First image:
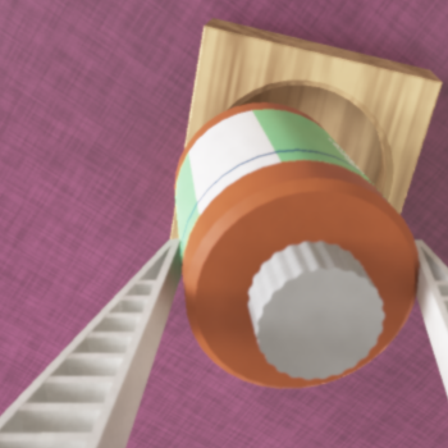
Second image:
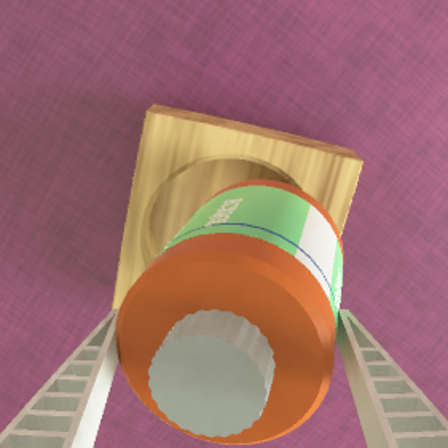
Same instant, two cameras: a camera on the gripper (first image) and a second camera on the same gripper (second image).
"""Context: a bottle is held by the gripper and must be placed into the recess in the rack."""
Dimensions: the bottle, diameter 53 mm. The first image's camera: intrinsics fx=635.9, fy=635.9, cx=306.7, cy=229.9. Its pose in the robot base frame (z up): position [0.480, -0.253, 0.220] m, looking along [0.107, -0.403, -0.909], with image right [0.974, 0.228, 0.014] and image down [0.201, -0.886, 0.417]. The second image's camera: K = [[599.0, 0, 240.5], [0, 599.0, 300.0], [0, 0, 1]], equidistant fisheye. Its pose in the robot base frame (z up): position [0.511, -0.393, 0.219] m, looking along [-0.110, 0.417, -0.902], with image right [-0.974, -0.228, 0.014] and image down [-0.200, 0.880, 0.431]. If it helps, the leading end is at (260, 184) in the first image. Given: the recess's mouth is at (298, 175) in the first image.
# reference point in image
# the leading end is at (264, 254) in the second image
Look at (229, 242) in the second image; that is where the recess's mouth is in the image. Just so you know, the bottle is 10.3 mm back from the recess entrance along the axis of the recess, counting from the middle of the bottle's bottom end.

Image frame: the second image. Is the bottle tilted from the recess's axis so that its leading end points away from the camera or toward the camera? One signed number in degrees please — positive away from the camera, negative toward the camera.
1
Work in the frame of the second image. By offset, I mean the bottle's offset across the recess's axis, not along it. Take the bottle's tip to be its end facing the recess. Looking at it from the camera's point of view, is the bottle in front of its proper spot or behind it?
behind
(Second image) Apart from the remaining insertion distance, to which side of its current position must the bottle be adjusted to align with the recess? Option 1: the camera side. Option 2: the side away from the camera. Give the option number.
1
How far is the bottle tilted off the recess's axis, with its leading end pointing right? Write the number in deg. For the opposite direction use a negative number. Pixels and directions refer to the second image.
12
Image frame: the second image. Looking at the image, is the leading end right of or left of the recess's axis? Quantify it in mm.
right, 12 mm
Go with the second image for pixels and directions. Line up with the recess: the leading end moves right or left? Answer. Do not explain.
left
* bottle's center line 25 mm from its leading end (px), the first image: (273, 215)
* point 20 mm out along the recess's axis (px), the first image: (298, 198)
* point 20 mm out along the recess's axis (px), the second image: (229, 263)
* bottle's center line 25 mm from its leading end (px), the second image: (252, 284)
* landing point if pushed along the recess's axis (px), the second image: (263, 244)
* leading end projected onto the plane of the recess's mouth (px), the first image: (262, 173)
